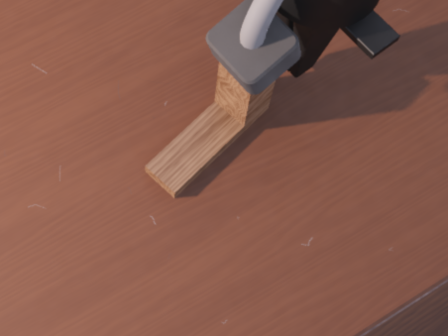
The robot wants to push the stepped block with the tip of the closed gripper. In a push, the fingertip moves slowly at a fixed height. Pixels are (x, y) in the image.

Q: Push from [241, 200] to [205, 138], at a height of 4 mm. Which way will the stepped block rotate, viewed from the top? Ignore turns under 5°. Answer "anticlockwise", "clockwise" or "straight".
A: clockwise
